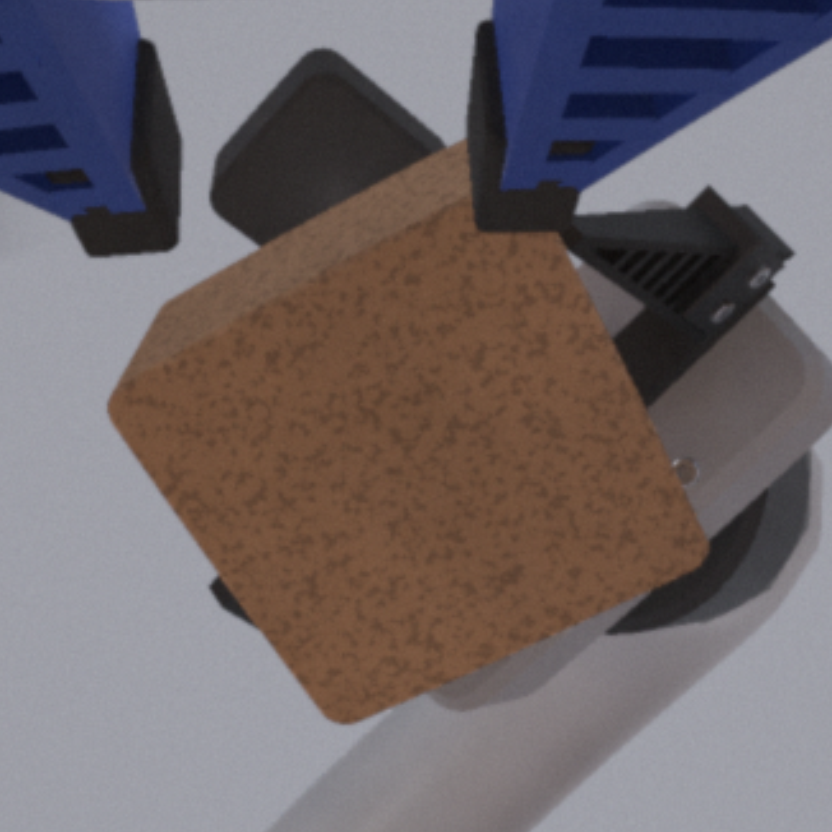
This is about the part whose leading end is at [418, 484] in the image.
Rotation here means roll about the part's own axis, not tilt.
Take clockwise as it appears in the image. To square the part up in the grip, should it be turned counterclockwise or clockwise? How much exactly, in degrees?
19° counterclockwise

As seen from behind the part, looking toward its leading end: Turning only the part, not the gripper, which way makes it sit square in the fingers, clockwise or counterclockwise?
clockwise

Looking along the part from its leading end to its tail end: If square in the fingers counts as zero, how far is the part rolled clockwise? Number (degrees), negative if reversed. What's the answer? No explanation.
19
